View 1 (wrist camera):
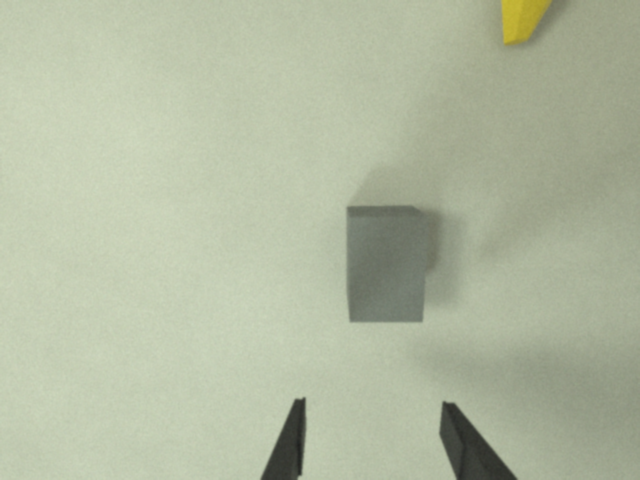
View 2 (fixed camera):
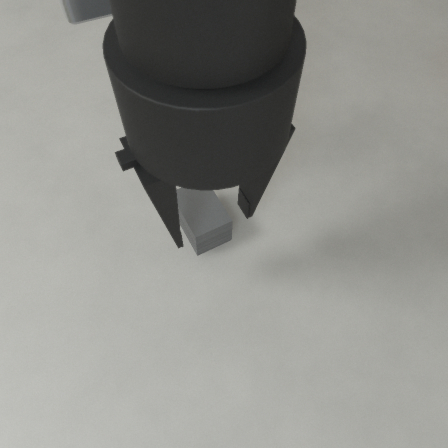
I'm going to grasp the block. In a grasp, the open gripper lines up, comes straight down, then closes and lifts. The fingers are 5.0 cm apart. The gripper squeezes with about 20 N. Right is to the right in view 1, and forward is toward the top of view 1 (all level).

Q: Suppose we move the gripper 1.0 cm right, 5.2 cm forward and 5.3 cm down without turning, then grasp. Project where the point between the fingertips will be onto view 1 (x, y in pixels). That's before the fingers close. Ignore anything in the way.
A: [385, 244]

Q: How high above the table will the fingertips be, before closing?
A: 2.1 cm

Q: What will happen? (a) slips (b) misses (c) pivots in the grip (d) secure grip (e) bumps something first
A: d

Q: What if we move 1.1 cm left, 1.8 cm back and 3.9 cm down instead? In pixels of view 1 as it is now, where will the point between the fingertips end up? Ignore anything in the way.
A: [340, 387]

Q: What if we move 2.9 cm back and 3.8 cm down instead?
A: [362, 408]

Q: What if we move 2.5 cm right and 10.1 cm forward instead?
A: [468, 133]
